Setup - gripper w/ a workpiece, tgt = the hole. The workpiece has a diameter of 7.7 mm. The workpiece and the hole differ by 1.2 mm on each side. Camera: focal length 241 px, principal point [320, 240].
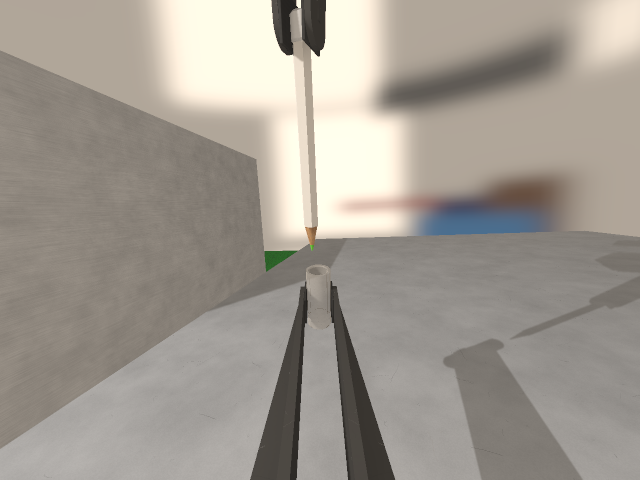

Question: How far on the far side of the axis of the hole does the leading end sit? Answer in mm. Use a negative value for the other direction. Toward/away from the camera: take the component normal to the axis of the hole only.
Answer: -2.7
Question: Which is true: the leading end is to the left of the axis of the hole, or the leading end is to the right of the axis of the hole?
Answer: left
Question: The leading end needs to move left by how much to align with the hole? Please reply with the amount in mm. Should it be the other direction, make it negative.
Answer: -2.8
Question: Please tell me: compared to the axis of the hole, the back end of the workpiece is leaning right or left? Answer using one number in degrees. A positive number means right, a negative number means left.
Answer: -1
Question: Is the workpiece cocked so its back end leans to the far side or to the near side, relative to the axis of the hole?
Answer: near side
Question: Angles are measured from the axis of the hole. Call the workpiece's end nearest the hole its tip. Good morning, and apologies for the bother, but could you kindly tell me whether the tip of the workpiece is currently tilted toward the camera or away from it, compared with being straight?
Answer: Away
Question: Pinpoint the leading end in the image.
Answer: [312, 250]
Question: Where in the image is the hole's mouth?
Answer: [318, 270]
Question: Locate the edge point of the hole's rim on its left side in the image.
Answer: [309, 270]
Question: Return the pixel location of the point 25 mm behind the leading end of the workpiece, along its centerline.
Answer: [309, 204]
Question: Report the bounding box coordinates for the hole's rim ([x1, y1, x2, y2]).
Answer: [309, 265, 327, 274]
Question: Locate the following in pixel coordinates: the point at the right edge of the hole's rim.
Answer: [327, 269]
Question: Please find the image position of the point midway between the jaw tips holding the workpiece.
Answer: [301, 50]
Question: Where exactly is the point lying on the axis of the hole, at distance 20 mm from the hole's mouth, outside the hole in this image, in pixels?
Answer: [317, 236]
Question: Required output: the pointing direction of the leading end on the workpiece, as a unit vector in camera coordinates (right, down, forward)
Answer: [0.04, 0.92, 0.39]
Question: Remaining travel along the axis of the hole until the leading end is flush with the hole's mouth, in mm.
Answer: 13.2 mm
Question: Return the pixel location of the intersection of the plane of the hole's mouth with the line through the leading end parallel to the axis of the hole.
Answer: [313, 272]
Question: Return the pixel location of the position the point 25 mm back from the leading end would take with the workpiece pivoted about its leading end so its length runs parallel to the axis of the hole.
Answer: [310, 203]
